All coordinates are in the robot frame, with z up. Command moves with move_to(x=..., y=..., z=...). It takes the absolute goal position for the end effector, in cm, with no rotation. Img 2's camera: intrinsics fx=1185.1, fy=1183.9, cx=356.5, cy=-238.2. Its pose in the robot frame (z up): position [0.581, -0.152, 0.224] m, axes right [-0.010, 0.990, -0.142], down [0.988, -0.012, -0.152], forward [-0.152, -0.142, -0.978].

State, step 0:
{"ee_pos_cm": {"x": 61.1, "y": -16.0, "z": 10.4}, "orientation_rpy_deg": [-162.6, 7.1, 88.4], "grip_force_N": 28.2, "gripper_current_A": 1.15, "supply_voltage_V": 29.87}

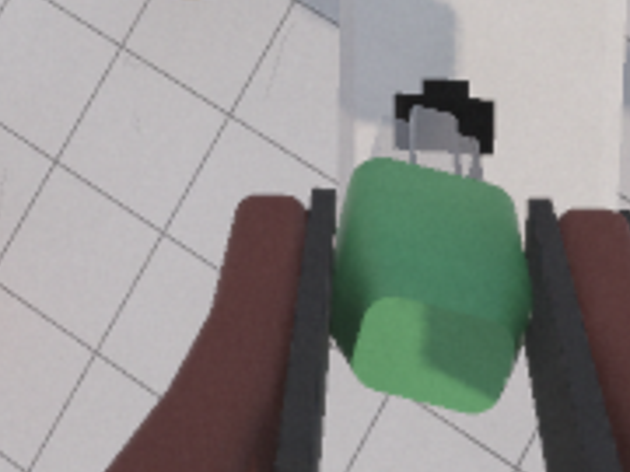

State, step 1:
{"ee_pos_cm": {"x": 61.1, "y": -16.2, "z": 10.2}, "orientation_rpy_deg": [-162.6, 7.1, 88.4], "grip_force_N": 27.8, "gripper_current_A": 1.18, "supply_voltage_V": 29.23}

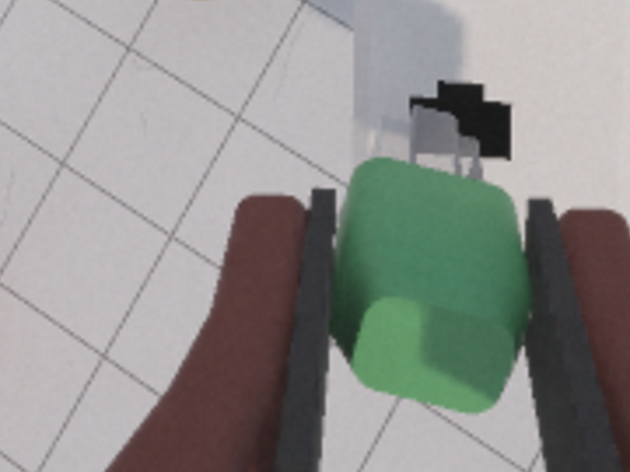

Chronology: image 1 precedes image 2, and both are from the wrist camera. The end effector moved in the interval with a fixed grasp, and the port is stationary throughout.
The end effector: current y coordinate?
-16.2 cm
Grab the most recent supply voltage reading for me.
29.23 V
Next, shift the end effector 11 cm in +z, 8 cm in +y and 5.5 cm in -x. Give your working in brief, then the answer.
Now at {"x": 61.1, "y": -16.2, "z": 10.2}
Move by {"x": -5.5, "y": 8.0, "z": 11.0}
x: 61.1 - 5.5 = 55.6
y: -16.2 + 8.0 = -8.2
z: 10.2 + 11.0 = 21.2
So: move_to(x=55.6, y=-8.2, z=21.2)
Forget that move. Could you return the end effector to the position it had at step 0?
move_to(x=61.1, y=-16.0, z=10.4)
